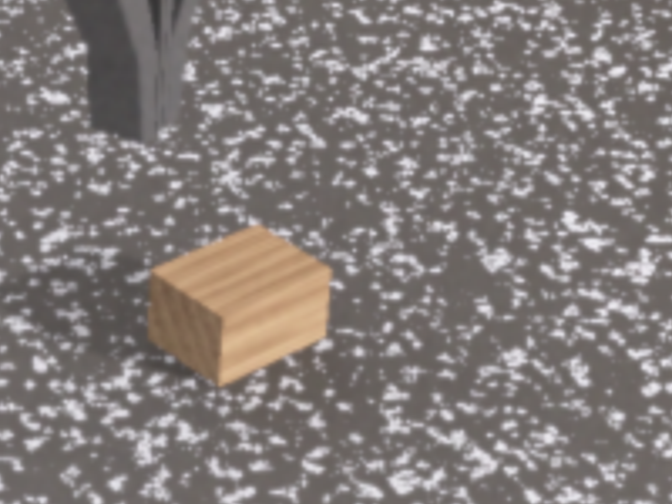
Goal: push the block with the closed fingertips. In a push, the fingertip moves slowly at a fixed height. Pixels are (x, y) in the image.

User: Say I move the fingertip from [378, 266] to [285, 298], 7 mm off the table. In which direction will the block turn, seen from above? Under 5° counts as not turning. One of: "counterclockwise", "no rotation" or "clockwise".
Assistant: no rotation
